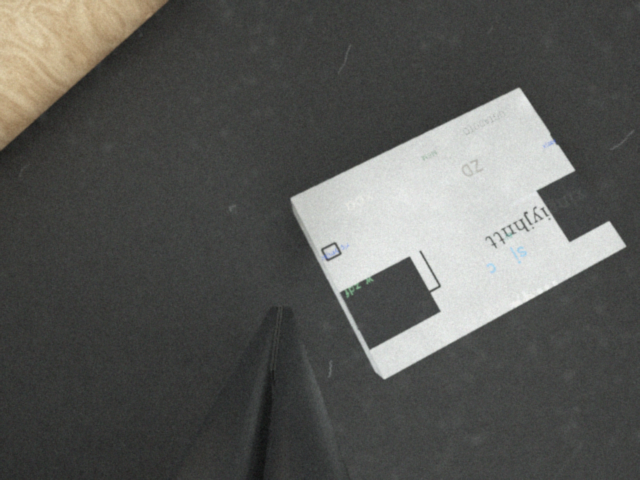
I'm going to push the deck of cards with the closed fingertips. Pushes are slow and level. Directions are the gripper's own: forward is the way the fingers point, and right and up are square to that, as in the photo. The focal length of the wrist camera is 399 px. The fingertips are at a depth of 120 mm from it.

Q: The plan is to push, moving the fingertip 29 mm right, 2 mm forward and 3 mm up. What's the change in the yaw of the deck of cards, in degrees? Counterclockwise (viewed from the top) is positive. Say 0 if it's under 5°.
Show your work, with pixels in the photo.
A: The push goes from (281, 318) to (377, 305).
In the photo, it goes mostly right.
The center of mass is at (448, 228).
The push's line passes below the center of mass.
Pushing right, below the center of mass, turns it counterclockwise.
Answer: 7
